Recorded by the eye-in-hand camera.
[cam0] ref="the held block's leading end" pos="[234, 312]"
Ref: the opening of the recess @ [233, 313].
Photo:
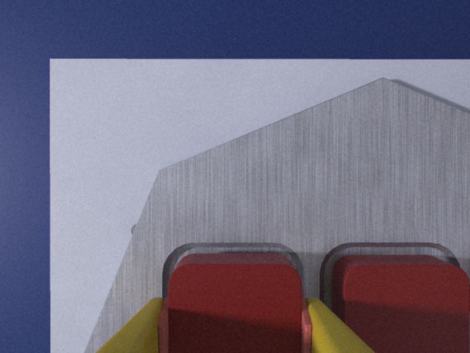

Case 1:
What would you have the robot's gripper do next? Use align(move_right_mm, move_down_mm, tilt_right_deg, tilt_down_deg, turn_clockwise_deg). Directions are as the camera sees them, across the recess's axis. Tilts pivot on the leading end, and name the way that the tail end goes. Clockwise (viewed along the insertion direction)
align(-0.6, 2.0, 0, 0, 0)
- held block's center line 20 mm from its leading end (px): [234, 328]
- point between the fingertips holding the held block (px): [234, 316]
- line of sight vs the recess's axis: 14°
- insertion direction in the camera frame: [-0.01, -0.01, 1.00]
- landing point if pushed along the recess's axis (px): [234, 307]
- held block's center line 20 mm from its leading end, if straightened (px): [235, 328]
